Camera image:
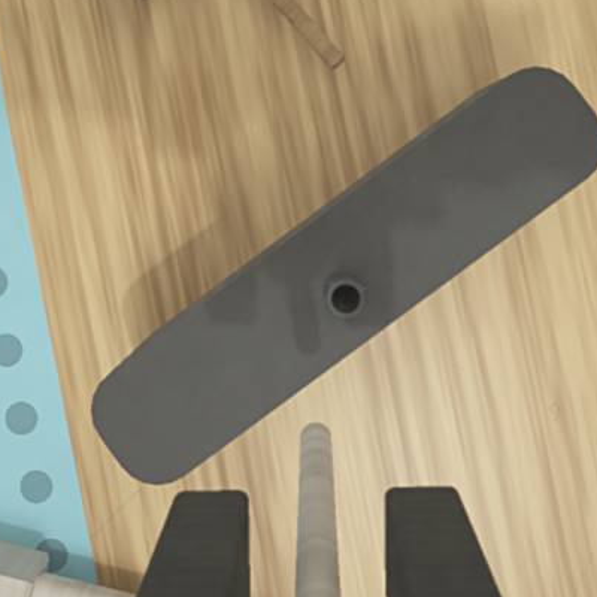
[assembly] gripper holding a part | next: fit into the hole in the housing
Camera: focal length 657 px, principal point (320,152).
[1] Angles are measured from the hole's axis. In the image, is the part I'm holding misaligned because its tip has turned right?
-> No

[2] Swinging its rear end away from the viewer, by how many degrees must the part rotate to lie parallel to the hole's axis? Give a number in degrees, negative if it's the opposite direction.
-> -4

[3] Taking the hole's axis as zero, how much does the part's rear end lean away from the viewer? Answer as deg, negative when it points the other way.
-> +4

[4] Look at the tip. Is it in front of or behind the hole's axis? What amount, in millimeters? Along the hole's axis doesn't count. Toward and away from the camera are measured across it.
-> 17.5 mm behind

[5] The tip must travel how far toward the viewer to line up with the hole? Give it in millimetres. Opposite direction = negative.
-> +17.5

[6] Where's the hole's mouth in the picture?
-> (345,298)

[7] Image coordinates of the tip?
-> (315,437)

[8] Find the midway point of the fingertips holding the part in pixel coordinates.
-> (317,545)

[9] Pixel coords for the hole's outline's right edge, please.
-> (360,299)

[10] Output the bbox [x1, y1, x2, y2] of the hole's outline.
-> [331, 284, 360, 313]

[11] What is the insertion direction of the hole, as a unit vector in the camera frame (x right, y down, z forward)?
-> [0.03, 0.01, 1.00]

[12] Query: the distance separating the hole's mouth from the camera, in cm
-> 12.1 cm

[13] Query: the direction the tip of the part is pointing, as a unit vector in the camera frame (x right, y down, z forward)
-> [-0.01, -0.06, 1.00]

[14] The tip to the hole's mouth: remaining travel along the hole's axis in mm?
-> Hard to tell when looking along the axis: probably 8 to 21 mm. A look from the side would settle it.

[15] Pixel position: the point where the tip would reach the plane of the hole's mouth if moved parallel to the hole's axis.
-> (319,395)
